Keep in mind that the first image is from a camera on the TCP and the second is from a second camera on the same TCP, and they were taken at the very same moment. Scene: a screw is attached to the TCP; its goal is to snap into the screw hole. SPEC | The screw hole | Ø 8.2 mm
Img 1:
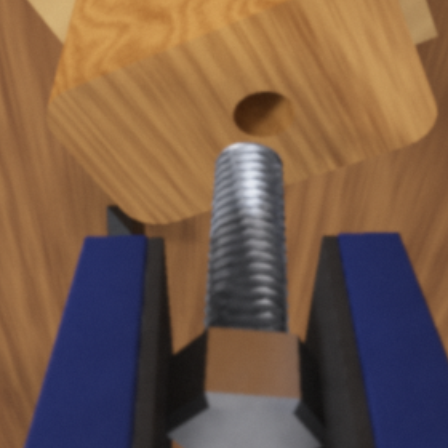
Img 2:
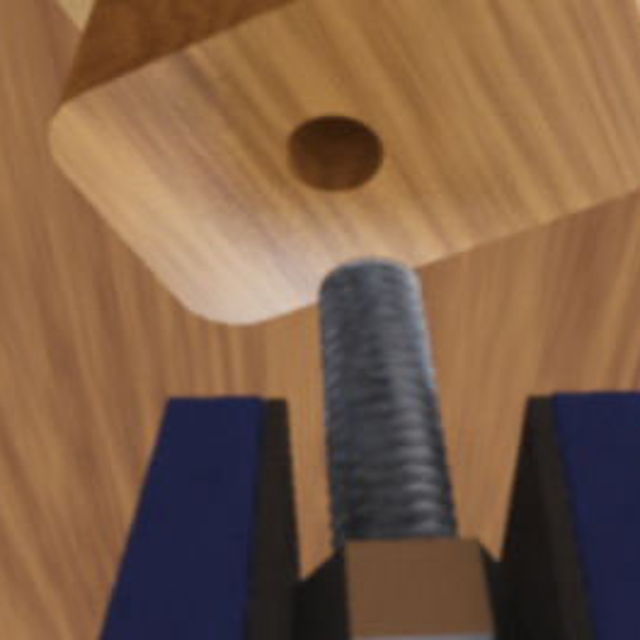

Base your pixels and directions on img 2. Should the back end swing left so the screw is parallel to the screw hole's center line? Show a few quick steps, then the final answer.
Tip at [368, 290]
20 mm back along its center line: [394, 530]
If it were straight, that would be at [373, 531]
The difference has a component of 20.4 px right
At about 16.41 px/mm, that's 20.4 / 16.41 = 1.2 mm
Its back end leans asin(1.2 / 20) = 3° that way, so its tip points left
Final answer: yes

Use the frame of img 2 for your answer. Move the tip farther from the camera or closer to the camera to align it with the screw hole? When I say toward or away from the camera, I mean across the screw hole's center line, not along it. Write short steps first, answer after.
Img 2: tip at [368, 290], screw hole at [333, 154]
Img 1: tip at [249, 164], screw hole at [264, 114]
Let g be the gap along the axis, d the offset away from img 2's camera, and s the offset to the right in img 2
s ≈ 2.7 mm
In img 2 it looks 10.2 mm out along the axis: 0.64 g + 0.77 d - 0.02 s = 10.2
In img 1 it looks 5.5 mm out along the axis: 0.68 g - 0.73 d - 0.09 s = 5.5
Solving: g = 12.0 mm, d = 3.3 mm
Final answer: closer

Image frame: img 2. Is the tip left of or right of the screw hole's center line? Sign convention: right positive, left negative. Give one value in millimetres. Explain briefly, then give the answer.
Tip at [368, 290], screw hole at [333, 154]
Gap along the axis ≈ 12.0 mm
Pushed straight in, it lands at [366, 185]
Its miss has a component of 32.5 px right
Scale that way ≈ 12.08 px/mm
Offset = 32.5 / 12.08 = 2.7 mm
Final answer: 2.7

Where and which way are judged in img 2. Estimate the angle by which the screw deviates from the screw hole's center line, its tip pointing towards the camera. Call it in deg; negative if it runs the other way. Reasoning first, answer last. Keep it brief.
If it were straight, the screw would be seen about 47° from end-on
It's seen about 47° from end-on
Its back end leans 47 - 47 = 0°
Final answer: 0
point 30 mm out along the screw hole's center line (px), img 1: [284, 323]
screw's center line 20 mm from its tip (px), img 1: [246, 323]
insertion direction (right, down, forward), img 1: [-0.02, -0.66, 0.75]
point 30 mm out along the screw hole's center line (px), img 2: [329, 472]
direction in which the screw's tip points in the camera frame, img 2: [-0.09, -0.66, 0.75]
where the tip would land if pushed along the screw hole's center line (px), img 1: [244, 95]

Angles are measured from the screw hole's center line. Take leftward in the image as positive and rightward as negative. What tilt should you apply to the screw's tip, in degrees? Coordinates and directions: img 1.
4°

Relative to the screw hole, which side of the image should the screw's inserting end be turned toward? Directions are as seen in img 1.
Left
